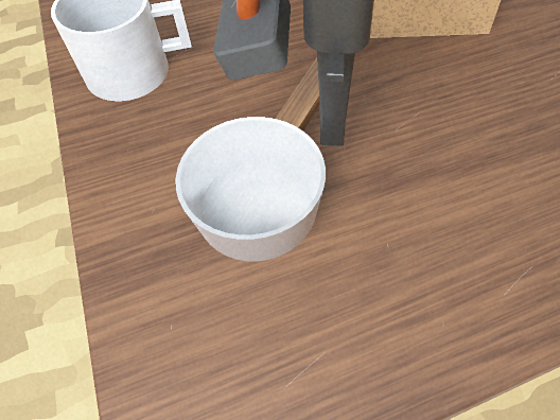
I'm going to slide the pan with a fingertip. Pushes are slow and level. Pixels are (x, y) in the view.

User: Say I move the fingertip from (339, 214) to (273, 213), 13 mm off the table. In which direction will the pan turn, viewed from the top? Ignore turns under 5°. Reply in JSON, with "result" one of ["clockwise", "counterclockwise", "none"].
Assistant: {"result": "clockwise"}
